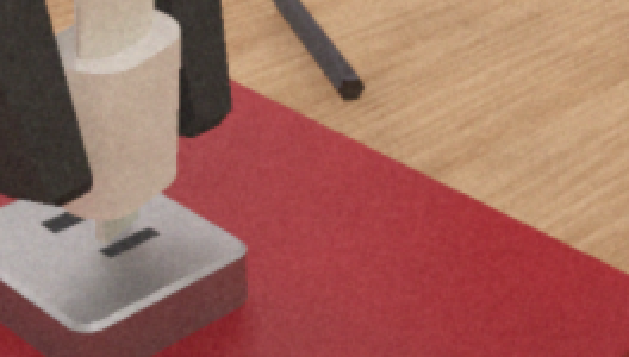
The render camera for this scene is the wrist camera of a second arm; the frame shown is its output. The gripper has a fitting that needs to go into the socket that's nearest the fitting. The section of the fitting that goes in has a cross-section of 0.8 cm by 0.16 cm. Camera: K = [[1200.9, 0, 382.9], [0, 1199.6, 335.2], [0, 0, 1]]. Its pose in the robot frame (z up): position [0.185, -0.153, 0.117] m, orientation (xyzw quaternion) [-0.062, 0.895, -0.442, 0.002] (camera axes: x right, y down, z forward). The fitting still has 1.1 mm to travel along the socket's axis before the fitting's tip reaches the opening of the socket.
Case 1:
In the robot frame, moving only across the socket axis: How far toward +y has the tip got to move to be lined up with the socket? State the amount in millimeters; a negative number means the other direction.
1.4

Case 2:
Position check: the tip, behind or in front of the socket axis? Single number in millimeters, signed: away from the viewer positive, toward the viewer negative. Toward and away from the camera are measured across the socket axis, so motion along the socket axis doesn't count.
2.0

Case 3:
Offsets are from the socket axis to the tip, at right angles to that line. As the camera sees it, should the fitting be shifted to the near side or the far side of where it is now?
the near side

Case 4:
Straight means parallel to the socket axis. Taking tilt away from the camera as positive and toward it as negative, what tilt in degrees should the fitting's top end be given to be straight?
+5.5°

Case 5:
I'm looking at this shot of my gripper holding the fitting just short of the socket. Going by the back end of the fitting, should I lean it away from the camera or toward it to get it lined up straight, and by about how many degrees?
Away from the camera, 5.5°

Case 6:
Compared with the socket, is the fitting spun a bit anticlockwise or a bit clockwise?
anticlockwise

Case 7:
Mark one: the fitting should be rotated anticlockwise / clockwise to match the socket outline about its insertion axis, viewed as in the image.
clockwise

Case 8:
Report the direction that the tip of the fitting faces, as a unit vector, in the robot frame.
[0.10, -0.07, -0.99]

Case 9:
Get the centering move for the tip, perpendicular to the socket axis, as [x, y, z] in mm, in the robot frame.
[-2.1, 1.4, 0.0]
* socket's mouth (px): x=130, y=242
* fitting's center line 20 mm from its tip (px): x=116, y=109
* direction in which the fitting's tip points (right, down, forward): [-0.14, 0.73, 0.67]
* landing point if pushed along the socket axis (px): x=118, y=235
